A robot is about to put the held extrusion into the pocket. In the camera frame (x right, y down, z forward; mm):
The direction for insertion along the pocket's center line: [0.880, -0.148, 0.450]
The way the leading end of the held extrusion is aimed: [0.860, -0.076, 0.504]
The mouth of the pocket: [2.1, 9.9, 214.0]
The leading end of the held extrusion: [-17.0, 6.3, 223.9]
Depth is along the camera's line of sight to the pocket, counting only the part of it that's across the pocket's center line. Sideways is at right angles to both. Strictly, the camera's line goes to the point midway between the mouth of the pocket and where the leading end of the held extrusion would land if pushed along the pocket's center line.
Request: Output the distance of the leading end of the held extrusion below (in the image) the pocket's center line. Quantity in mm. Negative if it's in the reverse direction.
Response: -7

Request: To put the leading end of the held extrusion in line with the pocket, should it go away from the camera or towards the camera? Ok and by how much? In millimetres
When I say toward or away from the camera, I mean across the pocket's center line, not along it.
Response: 17 mm towards

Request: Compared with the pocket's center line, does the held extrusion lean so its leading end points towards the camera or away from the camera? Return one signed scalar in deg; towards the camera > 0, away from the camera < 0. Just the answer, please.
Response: -4

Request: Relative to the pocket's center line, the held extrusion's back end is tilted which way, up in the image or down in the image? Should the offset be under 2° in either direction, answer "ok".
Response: up
